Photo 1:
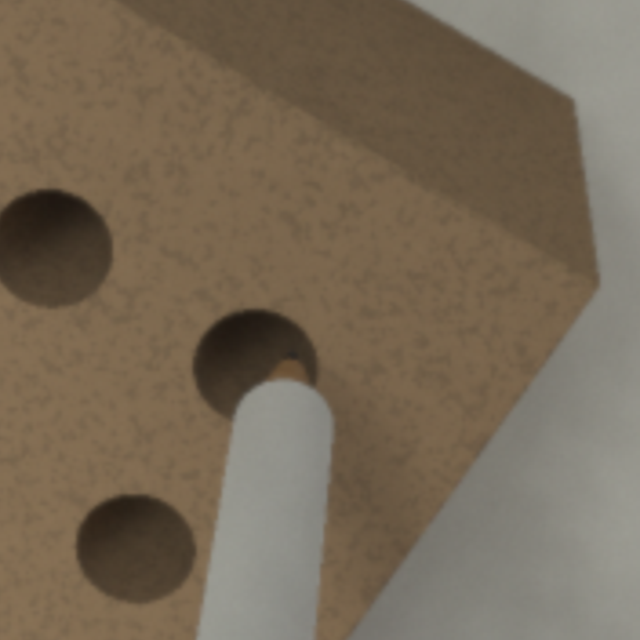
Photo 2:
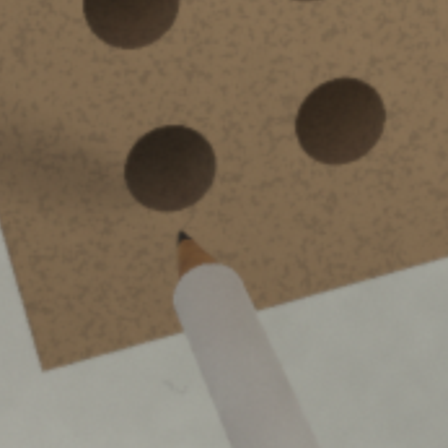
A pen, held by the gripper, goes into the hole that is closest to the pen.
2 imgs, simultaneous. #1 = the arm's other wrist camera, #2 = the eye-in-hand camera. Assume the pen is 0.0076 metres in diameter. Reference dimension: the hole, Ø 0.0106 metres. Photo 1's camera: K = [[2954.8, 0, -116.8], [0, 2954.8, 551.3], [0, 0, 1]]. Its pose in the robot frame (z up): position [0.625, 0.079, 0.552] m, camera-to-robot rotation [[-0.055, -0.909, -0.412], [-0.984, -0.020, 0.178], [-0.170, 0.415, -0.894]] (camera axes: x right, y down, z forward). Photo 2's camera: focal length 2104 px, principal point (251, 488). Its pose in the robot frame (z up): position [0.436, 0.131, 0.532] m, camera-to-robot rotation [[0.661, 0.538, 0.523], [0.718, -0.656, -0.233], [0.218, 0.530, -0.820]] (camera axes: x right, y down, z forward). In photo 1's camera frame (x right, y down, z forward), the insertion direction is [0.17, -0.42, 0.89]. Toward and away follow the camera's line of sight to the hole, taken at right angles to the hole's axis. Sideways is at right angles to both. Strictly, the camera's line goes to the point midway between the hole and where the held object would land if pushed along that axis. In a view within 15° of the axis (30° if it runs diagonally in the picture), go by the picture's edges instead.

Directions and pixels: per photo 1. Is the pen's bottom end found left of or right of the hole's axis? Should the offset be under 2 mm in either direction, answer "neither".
right
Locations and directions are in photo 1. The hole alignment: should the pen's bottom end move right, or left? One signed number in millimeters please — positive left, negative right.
2.9
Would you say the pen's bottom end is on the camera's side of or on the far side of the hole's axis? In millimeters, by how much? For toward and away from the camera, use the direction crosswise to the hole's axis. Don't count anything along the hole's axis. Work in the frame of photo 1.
4.0 mm to the camera's side
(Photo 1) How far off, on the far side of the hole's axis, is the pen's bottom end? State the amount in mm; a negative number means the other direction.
-4.0
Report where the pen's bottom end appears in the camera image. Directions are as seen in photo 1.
(292, 355)
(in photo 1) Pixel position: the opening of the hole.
(255, 367)
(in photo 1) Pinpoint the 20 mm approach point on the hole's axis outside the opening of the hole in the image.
(240, 459)
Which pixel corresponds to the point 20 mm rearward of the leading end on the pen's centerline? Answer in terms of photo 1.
(280, 449)
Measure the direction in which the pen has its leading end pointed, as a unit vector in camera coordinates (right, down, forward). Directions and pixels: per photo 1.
[0.17, -0.42, 0.89]
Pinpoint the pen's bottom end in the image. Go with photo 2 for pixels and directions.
(181, 233)
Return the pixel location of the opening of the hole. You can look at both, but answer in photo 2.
(170, 169)
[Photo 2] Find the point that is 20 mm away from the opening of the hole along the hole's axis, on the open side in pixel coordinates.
(206, 246)
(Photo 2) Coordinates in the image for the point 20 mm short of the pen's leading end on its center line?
(218, 317)
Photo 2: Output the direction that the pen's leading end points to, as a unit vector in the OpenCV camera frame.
[-0.22, -0.53, 0.82]
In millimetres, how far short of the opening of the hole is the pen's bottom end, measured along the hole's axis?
6.3 mm
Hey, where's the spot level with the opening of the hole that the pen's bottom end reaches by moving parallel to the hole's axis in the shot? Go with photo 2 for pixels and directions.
(170, 209)
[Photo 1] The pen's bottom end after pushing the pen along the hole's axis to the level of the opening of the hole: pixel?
(296, 328)
